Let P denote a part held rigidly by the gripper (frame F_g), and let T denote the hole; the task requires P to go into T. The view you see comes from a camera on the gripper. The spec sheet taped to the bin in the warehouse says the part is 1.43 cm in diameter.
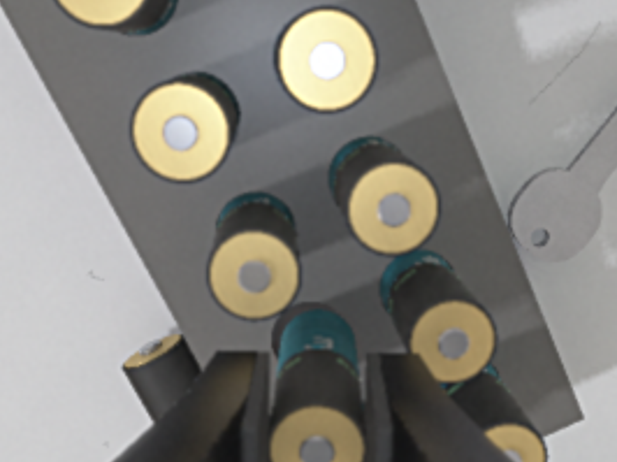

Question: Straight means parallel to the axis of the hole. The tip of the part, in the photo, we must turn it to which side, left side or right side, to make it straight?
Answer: left
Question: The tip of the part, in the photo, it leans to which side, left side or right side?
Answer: right
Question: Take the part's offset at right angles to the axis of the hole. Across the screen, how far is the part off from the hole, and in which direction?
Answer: 1.4 mm to the right
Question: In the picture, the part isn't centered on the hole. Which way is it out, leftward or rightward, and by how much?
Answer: Rightward, 1.4 mm
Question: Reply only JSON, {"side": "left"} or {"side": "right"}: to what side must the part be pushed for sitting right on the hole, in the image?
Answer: {"side": "left"}
